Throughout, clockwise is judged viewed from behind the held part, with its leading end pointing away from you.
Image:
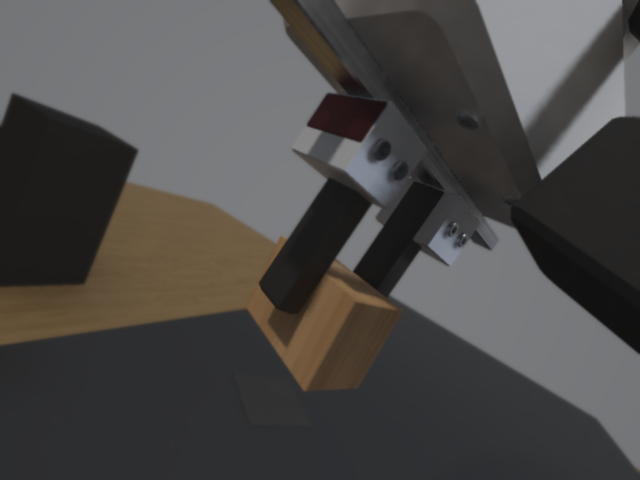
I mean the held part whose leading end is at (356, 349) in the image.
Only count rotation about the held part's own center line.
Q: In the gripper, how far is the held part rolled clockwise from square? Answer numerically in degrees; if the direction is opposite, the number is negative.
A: 9
